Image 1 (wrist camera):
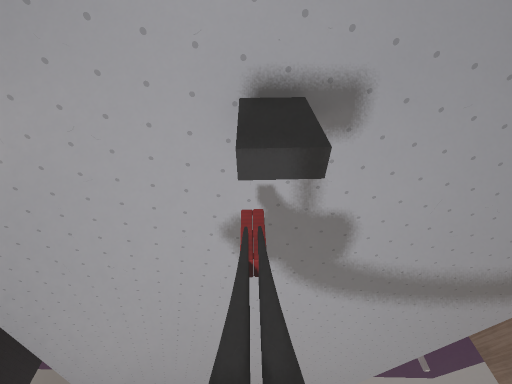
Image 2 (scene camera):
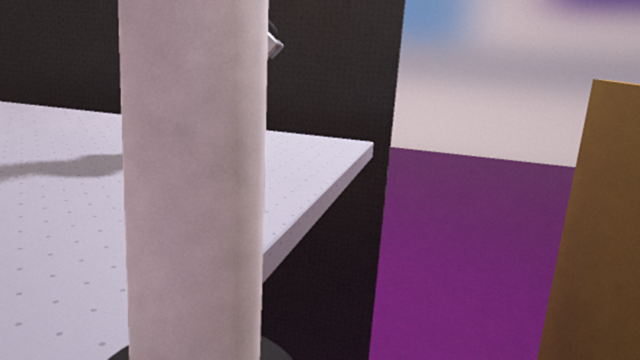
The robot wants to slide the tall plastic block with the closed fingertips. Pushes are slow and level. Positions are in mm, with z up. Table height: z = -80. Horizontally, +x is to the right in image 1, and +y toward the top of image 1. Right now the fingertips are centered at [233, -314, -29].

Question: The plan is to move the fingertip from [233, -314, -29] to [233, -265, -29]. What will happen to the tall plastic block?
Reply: It starts to tip over.

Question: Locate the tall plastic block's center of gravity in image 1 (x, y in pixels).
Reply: [276, 132]
